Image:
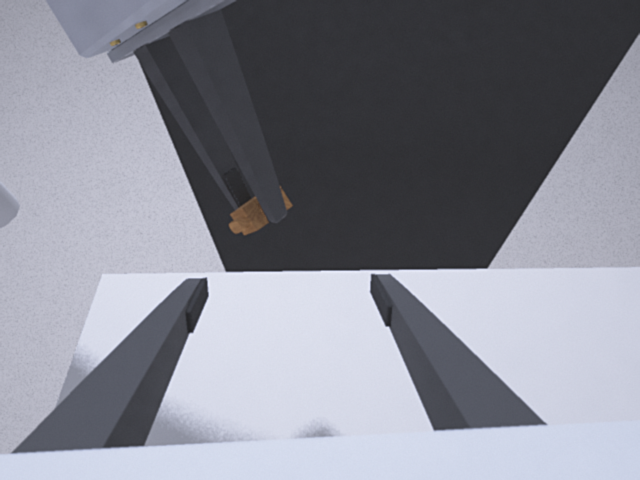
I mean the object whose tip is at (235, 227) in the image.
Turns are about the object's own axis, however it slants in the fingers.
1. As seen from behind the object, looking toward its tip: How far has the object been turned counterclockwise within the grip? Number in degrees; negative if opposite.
-19
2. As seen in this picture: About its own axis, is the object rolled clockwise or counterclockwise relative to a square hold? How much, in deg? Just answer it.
19° counterclockwise
